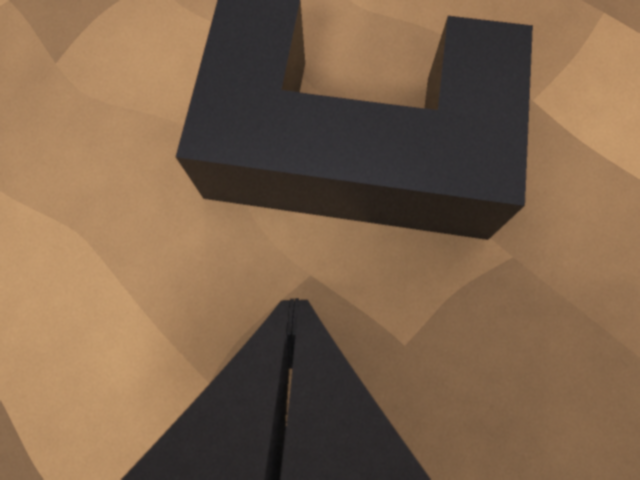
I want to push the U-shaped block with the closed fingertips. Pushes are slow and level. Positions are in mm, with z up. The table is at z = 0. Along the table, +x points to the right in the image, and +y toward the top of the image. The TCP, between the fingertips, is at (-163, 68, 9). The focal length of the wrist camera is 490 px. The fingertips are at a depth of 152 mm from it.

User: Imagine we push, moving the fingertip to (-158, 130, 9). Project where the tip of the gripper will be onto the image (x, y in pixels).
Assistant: (312, 137)

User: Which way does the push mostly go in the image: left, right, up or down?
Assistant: up

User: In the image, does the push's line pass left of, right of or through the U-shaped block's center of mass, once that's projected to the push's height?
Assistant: Left of it

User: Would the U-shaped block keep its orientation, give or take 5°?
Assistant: No
